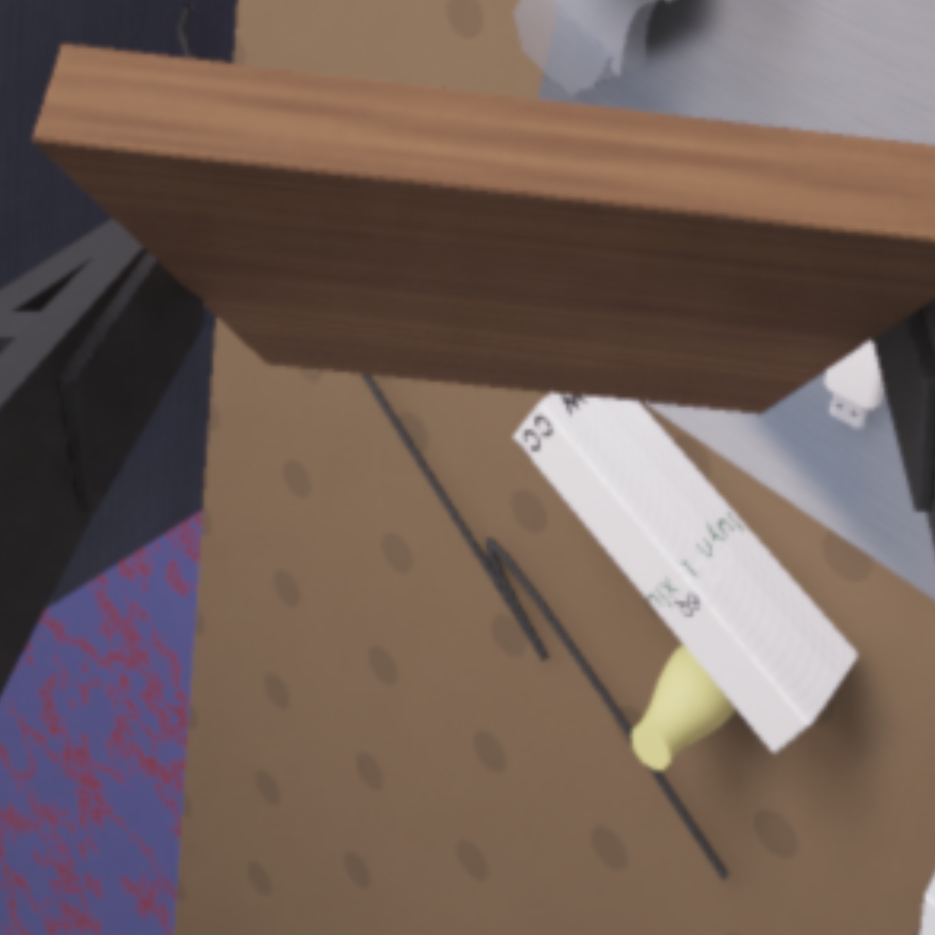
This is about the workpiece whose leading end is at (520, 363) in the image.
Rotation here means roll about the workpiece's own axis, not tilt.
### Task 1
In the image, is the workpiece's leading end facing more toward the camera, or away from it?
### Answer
Away
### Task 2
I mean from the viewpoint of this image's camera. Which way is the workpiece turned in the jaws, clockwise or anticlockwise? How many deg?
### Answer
5° clockwise
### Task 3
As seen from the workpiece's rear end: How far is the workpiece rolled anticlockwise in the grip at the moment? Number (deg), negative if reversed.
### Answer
-5
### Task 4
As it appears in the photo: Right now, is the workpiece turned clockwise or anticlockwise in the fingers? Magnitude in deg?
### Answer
5° clockwise
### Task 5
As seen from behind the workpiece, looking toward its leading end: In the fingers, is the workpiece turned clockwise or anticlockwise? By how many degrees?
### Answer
5° clockwise
